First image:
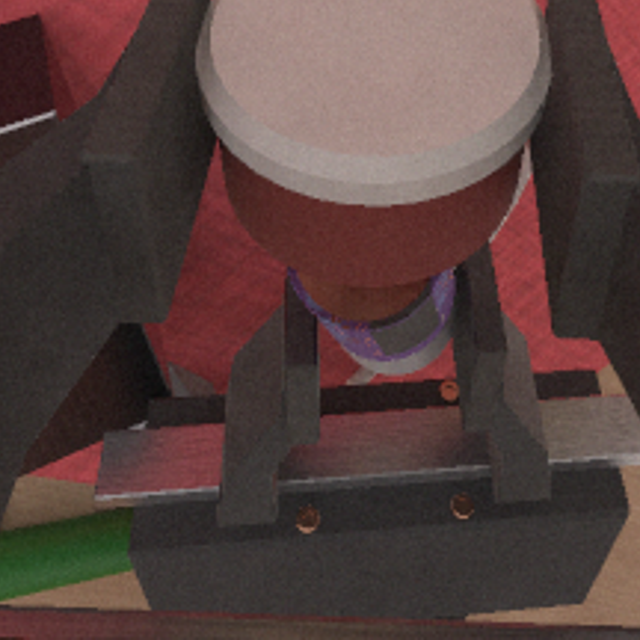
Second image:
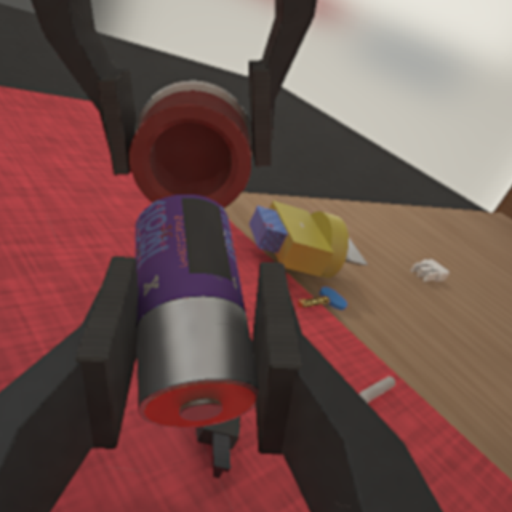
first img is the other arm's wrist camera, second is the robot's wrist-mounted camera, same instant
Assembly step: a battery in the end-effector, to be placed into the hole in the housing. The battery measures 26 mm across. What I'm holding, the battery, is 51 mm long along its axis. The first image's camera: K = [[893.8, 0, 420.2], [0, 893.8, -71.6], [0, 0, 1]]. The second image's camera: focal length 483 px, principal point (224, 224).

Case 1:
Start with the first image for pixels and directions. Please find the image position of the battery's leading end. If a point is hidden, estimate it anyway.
(366, 243)

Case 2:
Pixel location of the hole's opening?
(372, 152)

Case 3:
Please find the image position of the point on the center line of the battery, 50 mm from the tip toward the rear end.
(395, 305)

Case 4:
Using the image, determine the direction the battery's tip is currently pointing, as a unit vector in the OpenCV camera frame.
[-0.07, -0.55, -0.83]

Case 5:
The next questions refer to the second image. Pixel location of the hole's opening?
(190, 164)

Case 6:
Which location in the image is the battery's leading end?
(182, 226)

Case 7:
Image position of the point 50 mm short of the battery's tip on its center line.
(200, 406)

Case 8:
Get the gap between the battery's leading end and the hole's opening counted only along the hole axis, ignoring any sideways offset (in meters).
0.0298 m

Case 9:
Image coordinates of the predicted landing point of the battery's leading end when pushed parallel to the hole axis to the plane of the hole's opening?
(189, 180)

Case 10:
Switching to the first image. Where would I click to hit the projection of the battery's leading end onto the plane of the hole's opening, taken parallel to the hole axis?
(369, 120)

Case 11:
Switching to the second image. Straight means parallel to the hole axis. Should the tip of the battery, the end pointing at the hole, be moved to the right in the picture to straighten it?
Yes

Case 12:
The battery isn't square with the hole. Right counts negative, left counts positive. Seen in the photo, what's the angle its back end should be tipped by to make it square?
11°

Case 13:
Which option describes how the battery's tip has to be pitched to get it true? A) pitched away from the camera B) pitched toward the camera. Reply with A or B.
A

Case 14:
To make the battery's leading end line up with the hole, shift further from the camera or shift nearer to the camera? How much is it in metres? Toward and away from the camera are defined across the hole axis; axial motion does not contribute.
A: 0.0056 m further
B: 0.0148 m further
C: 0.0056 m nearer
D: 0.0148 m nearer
C

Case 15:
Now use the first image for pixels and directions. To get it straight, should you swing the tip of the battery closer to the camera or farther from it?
farther
